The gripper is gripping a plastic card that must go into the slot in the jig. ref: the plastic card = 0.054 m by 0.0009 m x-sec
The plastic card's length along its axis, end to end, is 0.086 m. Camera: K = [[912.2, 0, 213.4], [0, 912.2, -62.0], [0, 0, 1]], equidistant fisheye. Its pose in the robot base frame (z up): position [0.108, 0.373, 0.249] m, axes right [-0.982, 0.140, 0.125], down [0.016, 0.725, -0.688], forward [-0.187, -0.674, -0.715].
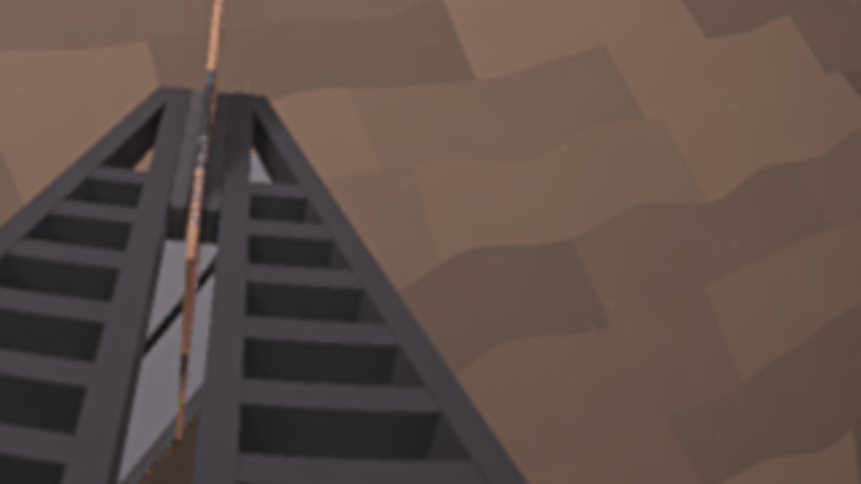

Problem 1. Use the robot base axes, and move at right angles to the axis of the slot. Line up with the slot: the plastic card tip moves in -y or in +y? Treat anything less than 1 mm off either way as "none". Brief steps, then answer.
Move right ≈ -6.5 mm, along [-0.97, 0.26, 0.03]
Move away from the camera ≈ -3.5 mm, along [-0.26, -0.96, 0.06]
y: -6.5 × 0.26 + -3.5 × -0.96 = 1.7 mm
Answer: +y

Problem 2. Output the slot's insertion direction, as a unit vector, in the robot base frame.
[-0.05, -0.05, -1.00]

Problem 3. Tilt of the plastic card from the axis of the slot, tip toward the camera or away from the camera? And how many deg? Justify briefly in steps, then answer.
If it were straight, the plastic card would be seen about 18° from end-on
It's seen about 20° from end-on
Its rear end leans 20 - 18 = 2° away from the camera, so its tip points toward the camera
Answer: 2° toward

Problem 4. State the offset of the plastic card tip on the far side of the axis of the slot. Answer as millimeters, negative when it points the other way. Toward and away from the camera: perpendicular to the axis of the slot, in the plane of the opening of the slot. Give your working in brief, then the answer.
Tip at (193, 304), slot at (154, 338)
Gap along the axis ≈ 16.6 mm
Pushed straight in, it lands at (188, 327)
Its miss has a component of 15.8 px away from the camera
Scale that way ≈ 4.54 px/mm
Offset = 15.8 / 4.54 = 3.5 mm
Answer: 3.5

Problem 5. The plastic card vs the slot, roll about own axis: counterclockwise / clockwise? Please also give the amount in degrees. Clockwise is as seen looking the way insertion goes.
31° counterclockwise

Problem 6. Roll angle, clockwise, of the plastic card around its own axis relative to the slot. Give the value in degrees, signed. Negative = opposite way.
-31

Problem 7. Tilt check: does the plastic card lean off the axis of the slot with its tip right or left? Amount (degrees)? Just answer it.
2° right

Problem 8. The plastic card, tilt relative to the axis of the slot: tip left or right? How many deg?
2° right

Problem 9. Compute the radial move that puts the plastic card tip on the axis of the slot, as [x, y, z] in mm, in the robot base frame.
[7.2, 1.7, -0.4]

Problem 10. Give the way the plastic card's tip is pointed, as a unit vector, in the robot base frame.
[-0.08, 0.00, -1.00]

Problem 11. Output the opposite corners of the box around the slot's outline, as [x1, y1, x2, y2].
[66, 241, 235, 439]

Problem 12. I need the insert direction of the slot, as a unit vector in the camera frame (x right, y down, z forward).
[-0.08, 0.65, 0.76]

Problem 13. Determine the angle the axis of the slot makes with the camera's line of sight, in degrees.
15

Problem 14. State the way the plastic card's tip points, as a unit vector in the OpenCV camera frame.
[-0.05, 0.68, 0.73]

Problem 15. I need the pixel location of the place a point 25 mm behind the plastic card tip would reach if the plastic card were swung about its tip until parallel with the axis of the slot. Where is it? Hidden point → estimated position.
(202, 259)
